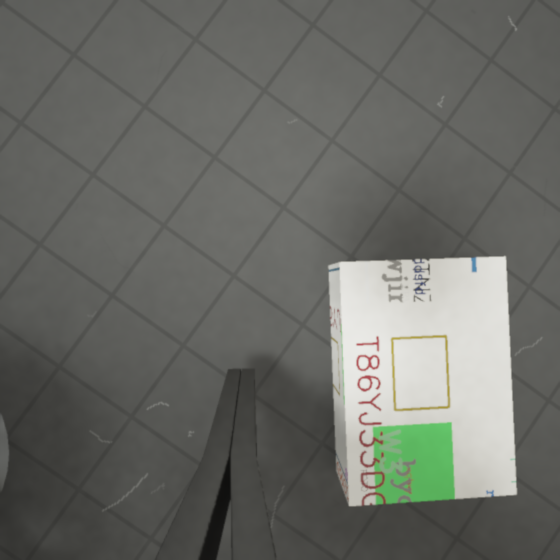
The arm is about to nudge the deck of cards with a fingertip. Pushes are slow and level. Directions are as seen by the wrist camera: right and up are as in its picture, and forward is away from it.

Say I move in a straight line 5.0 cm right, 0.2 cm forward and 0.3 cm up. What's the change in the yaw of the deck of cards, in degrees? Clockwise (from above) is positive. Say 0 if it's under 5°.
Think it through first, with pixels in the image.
The push goes from [242, 384] to [382, 372].
In the image, it goes mostly right.
The center of mass is at [415, 371]. Projected to the push's height, it's at [419, 373].
The push's line passes through the center of mass.
Pushing right, through the center of mass, slides it with almost no turn.
Answer: 0

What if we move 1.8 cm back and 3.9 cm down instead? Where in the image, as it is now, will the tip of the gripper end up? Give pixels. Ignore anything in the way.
[233, 549]

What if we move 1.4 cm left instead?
[202, 384]
